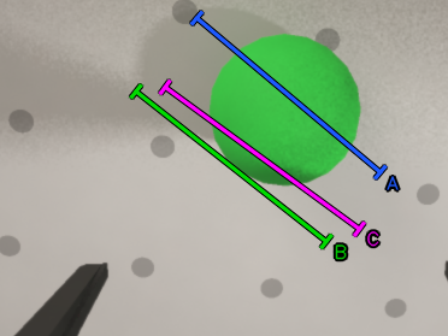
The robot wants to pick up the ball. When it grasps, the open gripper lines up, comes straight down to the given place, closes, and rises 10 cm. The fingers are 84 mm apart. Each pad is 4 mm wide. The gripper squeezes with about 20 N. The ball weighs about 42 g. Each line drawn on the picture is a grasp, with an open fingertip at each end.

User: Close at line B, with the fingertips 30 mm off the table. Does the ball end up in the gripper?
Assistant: No
